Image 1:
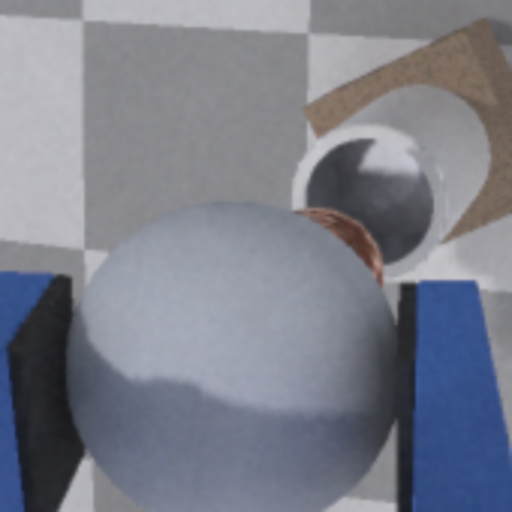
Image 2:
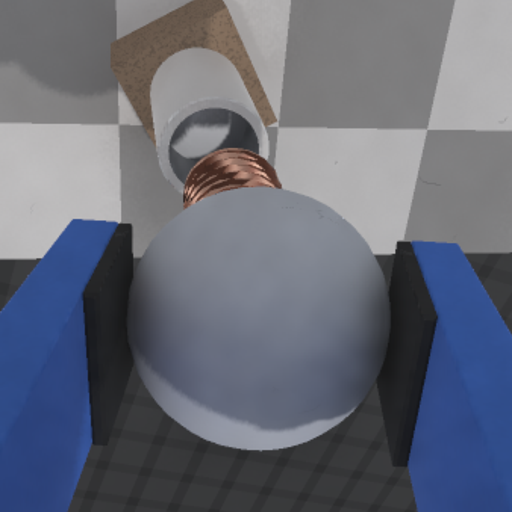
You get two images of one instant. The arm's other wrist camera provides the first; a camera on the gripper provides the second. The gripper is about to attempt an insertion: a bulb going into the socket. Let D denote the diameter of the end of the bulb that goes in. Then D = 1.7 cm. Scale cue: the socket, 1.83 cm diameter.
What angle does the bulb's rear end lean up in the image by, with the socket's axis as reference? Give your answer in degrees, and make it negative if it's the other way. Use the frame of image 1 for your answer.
0
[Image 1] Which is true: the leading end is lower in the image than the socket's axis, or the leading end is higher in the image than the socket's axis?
lower
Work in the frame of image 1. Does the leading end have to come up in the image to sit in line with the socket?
yes
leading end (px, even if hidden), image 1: (320, 271)
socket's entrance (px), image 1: (368, 203)
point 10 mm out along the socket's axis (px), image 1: (350, 220)
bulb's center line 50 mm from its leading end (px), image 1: (194, 413)
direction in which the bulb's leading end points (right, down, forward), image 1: [0.15, -0.10, 0.98]
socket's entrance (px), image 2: (214, 152)
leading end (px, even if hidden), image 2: (231, 192)
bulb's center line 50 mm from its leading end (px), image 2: (271, 382)
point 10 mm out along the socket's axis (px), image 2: (220, 172)
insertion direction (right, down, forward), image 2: [-0.14, -0.55, 0.82]
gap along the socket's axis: 25.0 mm
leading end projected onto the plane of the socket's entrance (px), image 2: (214, 138)
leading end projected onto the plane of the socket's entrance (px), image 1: (368, 223)
